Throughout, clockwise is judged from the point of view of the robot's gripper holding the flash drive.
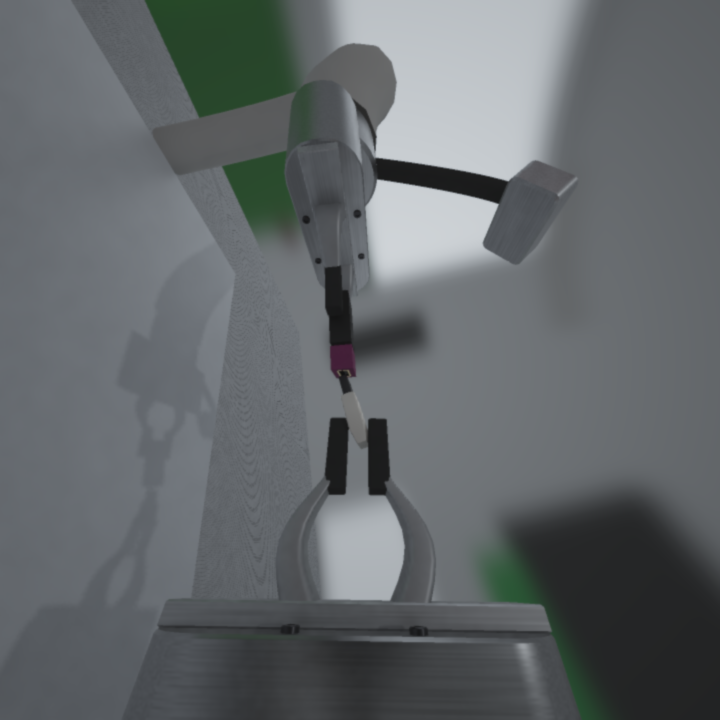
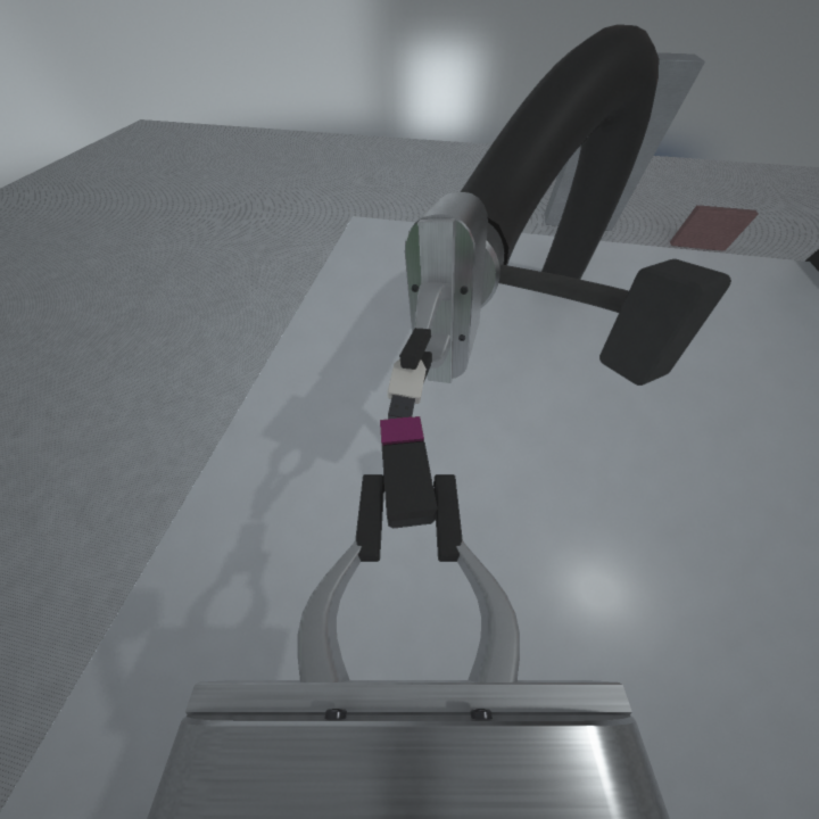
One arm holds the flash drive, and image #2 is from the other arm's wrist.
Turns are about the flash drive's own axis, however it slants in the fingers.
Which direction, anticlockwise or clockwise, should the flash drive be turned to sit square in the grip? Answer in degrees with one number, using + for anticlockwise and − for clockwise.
-11
